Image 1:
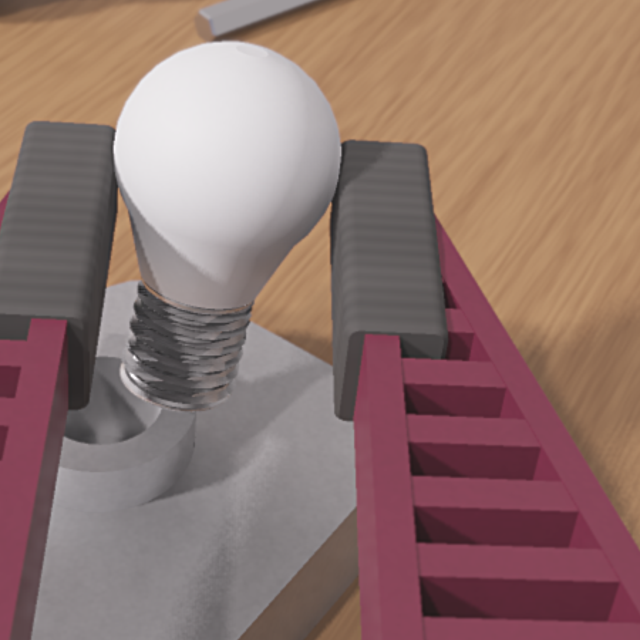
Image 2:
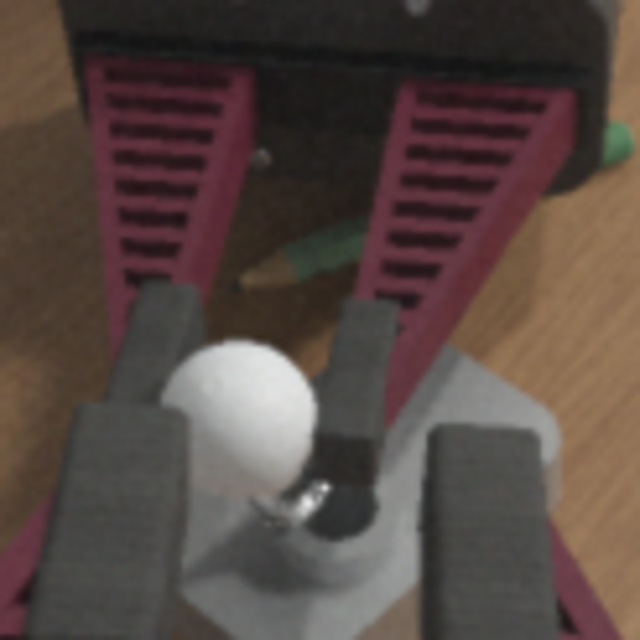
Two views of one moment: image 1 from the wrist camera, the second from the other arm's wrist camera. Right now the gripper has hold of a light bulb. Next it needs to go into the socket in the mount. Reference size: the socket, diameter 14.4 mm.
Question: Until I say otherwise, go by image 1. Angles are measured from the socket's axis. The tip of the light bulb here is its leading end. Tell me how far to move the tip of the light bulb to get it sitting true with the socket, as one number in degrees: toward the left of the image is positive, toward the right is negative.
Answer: -9°
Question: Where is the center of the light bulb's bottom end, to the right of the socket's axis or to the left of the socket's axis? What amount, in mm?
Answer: 9 mm right
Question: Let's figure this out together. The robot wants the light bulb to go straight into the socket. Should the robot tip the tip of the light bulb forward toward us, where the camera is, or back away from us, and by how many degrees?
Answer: Back away from us, 14 degrees.
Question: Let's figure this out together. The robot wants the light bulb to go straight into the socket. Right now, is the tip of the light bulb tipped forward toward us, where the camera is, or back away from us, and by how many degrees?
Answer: Forward toward us, 14 degrees.
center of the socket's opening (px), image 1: (101, 399)
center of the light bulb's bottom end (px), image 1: (175, 382)
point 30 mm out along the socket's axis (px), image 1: (105, 202)
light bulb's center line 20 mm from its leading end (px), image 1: (210, 232)
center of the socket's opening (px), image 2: (338, 508)
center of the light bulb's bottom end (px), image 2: (288, 492)
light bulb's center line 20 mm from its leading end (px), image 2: (255, 445)
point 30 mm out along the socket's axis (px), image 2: (324, 400)
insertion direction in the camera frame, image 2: [0.01, 0.64, 0.77]
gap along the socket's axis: 4 mm
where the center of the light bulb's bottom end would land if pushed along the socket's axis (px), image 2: (290, 504)
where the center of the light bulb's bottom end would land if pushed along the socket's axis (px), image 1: (174, 403)
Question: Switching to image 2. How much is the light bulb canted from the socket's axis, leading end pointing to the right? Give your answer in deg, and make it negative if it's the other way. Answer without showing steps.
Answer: +12
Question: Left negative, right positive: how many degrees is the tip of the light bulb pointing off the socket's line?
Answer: 12°
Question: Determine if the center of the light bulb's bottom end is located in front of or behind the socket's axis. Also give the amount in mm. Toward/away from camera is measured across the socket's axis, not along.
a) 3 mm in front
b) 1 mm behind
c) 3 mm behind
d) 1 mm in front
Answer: c
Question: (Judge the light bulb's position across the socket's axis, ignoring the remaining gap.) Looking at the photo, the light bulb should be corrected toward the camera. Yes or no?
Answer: Yes
